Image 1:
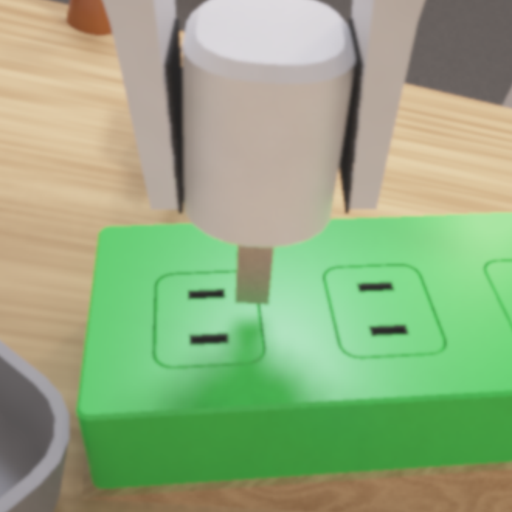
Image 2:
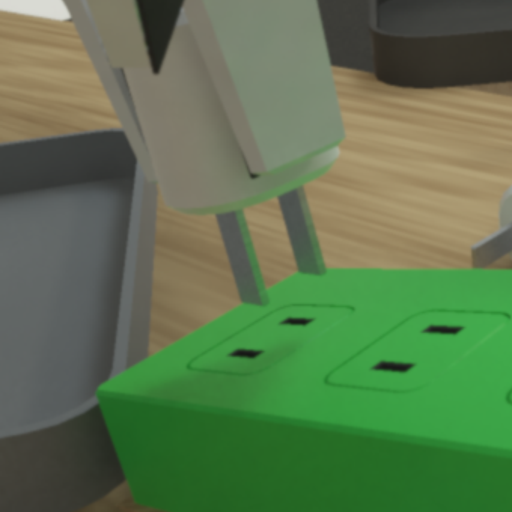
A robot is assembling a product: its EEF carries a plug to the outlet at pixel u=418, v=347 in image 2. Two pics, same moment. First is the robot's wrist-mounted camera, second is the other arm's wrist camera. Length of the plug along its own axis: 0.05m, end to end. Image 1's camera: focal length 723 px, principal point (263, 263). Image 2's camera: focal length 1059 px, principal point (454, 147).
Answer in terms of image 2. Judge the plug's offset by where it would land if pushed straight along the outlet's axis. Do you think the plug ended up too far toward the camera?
No
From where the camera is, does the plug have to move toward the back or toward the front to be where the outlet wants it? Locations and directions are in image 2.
front
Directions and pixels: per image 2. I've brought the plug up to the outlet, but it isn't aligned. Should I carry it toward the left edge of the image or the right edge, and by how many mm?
The right edge, 18.0 mm
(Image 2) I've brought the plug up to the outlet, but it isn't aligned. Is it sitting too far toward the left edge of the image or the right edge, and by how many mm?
The left edge, 18.0 mm
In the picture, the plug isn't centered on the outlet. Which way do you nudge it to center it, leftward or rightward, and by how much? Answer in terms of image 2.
Rightward, 18.0 mm
